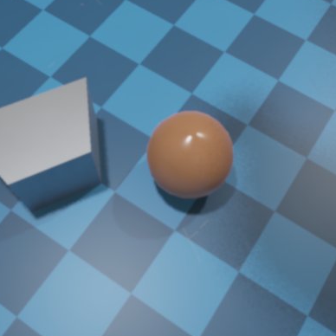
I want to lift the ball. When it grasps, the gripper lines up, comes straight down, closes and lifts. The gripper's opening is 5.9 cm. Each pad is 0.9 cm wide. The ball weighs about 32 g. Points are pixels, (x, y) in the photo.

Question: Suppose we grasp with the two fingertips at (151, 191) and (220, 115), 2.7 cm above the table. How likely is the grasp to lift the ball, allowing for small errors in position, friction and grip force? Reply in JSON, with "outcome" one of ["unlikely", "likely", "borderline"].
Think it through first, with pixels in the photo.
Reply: Way in: clear.
The fingers overlap it by 2.0 cm from their tips.
Width at the pads: 4.5 cm
Once gripped, the pads press on it about 10° from head-on.
Weight: about 32 g
Center of mass: (189, 155), 0.2 cm horizontally from the middle of where it's gripped
The pads can hold that.
Answer: {"outcome": "likely"}
